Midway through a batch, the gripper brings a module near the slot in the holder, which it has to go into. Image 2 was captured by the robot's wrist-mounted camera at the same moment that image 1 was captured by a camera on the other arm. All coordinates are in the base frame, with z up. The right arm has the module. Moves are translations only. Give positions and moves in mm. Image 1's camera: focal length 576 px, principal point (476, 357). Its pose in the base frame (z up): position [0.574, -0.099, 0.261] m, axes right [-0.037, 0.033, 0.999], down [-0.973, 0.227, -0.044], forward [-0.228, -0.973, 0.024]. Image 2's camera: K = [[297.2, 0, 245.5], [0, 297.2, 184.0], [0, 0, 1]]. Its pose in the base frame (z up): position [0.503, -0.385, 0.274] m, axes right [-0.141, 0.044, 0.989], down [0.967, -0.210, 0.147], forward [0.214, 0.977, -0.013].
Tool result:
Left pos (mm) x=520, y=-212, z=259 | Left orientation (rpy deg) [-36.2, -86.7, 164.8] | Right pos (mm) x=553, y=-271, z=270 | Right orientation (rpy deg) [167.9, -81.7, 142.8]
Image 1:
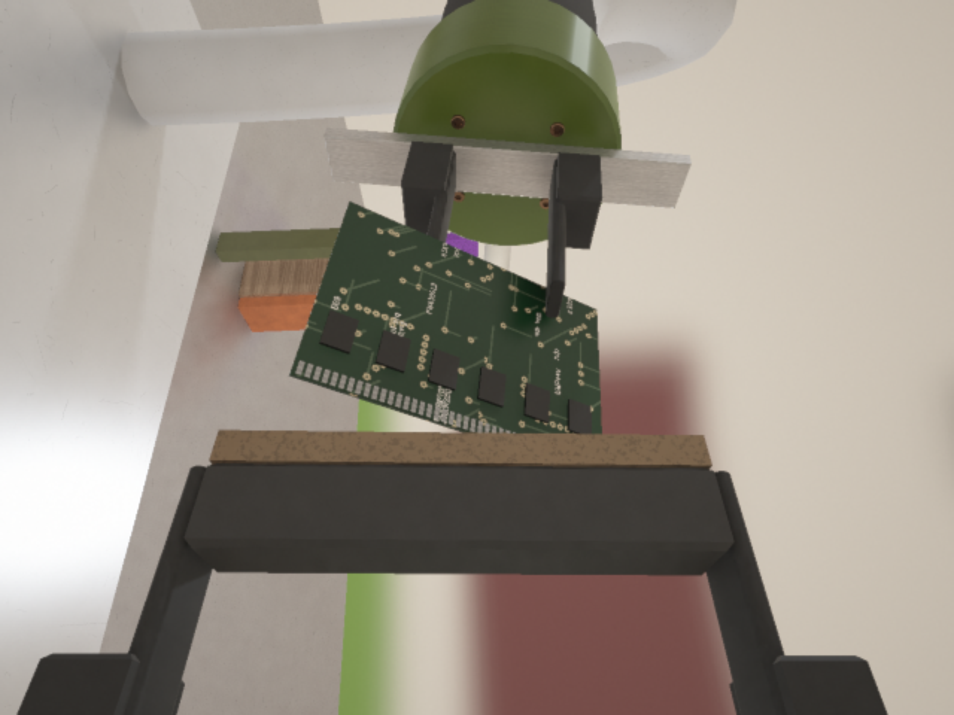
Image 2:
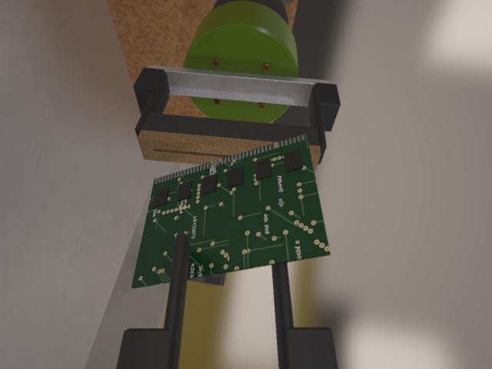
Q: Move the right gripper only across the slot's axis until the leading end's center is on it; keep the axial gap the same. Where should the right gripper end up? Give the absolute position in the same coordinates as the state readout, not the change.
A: x=562, y=-264, z=271
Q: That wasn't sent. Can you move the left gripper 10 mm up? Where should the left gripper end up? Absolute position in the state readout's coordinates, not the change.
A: x=520, y=-212, z=269
